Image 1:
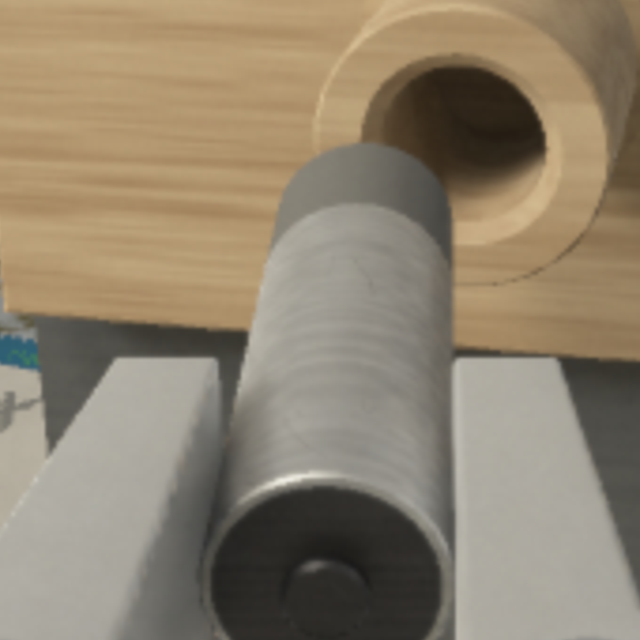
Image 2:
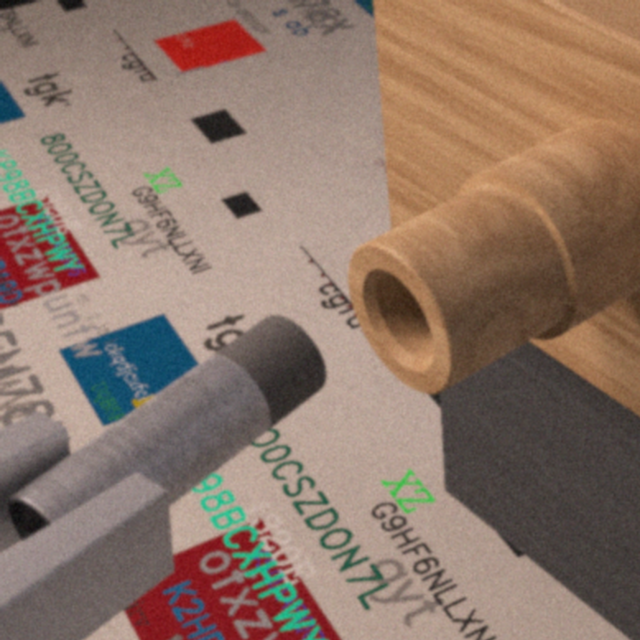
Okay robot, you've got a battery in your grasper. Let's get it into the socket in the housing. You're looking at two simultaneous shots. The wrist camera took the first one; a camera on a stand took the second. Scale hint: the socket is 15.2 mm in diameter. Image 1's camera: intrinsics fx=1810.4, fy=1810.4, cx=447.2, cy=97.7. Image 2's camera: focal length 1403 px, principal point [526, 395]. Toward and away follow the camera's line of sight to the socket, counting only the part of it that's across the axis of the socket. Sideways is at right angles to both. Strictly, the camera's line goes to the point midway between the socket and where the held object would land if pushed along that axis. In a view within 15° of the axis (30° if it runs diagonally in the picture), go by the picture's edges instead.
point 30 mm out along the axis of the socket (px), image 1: [388, 297]
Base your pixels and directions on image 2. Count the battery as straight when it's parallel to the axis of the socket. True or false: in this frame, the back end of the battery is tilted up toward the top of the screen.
False
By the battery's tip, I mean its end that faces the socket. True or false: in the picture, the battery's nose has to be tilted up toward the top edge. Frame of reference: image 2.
False
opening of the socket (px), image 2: [397, 321]
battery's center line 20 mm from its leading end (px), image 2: [202, 421]
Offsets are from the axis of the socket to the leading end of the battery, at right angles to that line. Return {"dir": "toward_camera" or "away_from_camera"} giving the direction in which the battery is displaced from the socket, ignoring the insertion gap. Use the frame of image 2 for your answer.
{"dir": "away_from_camera"}
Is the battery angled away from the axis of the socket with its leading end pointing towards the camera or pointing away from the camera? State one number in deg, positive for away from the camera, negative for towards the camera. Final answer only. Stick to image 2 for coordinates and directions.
+8
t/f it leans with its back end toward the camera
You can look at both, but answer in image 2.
true
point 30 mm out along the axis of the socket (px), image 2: [243, 404]
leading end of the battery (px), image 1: [365, 223]
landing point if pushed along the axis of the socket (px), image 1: [408, 147]
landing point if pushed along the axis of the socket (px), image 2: [379, 307]
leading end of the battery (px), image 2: [294, 352]
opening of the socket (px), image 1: [460, 151]
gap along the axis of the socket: 17.1 mm
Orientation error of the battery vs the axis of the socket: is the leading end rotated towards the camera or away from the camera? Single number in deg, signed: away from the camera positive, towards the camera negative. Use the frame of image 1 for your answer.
+5
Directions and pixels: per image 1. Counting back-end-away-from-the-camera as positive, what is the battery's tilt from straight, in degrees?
-5 degrees
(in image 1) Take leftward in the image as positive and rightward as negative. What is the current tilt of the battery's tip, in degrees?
9°
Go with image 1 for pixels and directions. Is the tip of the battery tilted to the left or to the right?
The tip is tilted to the left.
